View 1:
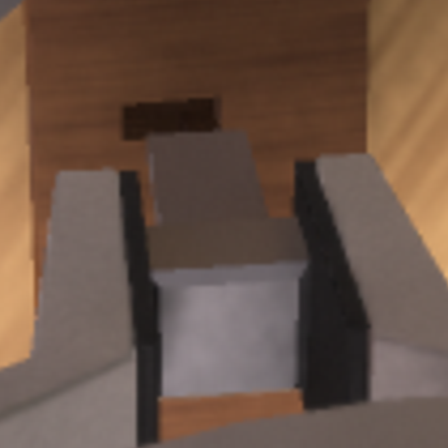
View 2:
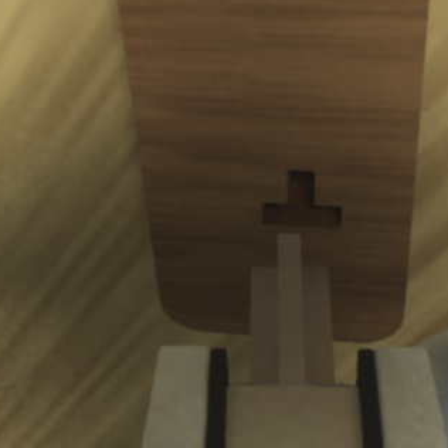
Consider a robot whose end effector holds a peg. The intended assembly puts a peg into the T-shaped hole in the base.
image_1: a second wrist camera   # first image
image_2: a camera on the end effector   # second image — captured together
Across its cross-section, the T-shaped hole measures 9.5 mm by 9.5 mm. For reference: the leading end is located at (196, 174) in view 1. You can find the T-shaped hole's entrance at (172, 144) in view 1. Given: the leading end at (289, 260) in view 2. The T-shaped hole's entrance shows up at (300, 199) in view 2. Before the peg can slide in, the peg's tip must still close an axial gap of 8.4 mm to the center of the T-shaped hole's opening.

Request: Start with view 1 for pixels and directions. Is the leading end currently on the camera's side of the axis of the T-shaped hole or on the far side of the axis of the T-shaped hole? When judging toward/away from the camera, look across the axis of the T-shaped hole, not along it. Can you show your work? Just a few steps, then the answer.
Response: View 1: leading end at (196, 174), T-shaped hole at (172, 144)
View 2: leading end at (289, 260), T-shaped hole at (300, 199)
Let g be the gap along the axis, d the offset away from view 1's camera, and s the offset to the right in view 1
s ≈ 1.1 mm
In view 1 it looks 3.3 mm out along the axis: 0.47 g + 0.88 d - 0.01 s = 3.3
In view 2 it looks 6.8 mm out along the axis: 0.72 g - 0.65 d + 0.24 s = 6.8
Solving: g = 8.4 mm, d = -0.7 mm
So: camera's side

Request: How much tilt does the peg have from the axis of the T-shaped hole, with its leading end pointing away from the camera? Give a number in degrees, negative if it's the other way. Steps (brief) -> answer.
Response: If it were straight, the peg would be seen about 29° from end-on
It's seen about 28° from end-on
Its rear end leans 29 - 28 = 1° towards the camera, so its leading end points away from the camera
So: 1
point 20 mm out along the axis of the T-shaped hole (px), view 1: (209, 245)
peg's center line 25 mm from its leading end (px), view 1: (224, 317)
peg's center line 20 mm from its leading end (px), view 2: (293, 422)
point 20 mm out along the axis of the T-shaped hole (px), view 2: (290, 342)
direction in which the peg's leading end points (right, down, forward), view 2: [0.06, -0.60, 0.80]
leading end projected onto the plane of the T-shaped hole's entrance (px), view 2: (293, 205)
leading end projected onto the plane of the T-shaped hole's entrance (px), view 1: (181, 134)

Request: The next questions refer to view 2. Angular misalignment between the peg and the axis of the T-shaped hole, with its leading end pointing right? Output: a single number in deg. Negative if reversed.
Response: -5

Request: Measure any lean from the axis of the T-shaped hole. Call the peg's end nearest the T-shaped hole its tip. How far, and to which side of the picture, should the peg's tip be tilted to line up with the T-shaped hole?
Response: 5° to the right
